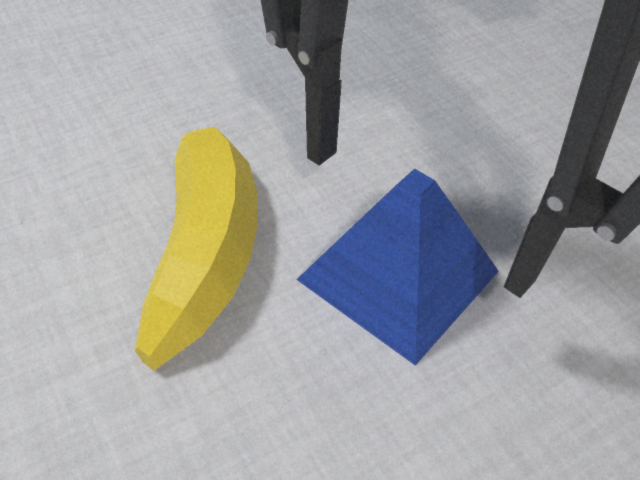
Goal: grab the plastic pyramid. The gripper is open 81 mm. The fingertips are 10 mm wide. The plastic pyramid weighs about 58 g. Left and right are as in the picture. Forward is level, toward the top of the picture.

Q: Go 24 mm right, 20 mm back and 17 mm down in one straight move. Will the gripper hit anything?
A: Yes.
